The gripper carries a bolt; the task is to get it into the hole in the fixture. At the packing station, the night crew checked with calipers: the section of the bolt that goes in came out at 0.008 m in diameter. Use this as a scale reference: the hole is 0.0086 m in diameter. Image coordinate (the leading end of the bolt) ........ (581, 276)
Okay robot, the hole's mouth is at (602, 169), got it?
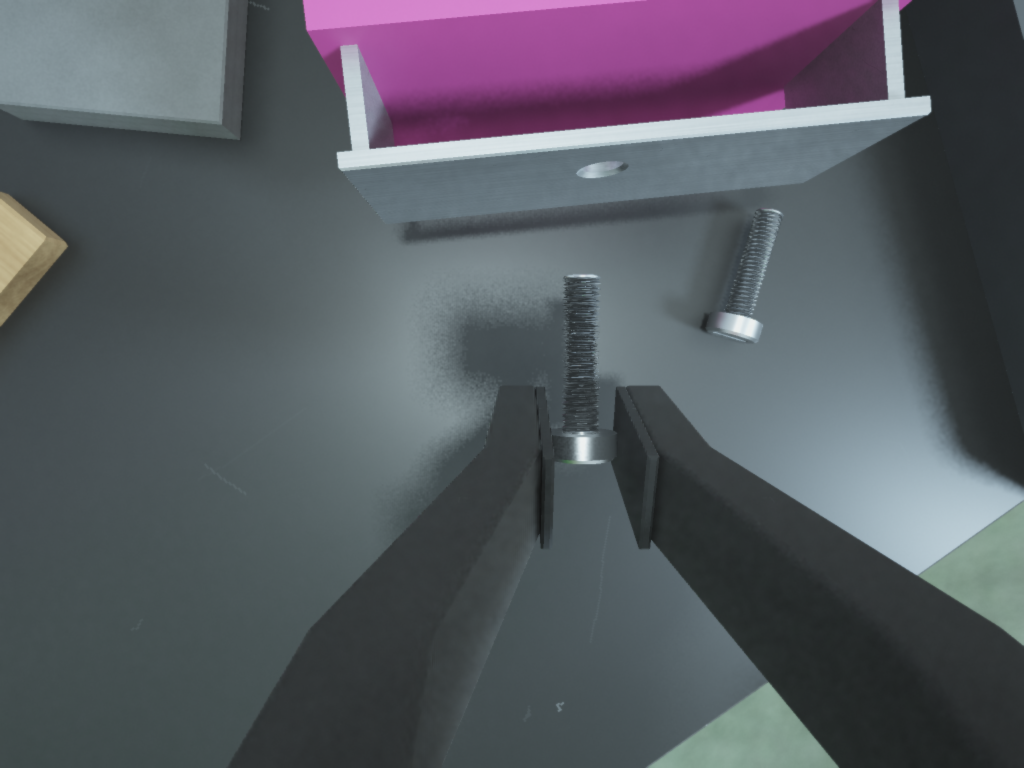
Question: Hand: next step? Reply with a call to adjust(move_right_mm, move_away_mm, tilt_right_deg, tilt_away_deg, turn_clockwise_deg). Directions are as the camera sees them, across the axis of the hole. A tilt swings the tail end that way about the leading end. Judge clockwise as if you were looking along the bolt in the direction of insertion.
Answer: adjust(6.2, -1.5, 6, 1, 0)
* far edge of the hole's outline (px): (602, 175)
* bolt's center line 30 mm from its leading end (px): (580, 421)
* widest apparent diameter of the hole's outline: 43 px
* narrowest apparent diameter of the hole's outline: 12 px
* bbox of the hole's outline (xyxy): [581, 162, 624, 176]
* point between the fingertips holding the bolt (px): (578, 424)
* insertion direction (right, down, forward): [-0.10, -0.99, -0.06]
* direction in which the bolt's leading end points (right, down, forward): [0.00, -1.00, -0.06]
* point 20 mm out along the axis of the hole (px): (611, 270)
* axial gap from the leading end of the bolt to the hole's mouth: 20.3 mm
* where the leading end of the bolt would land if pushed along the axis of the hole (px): (571, 176)
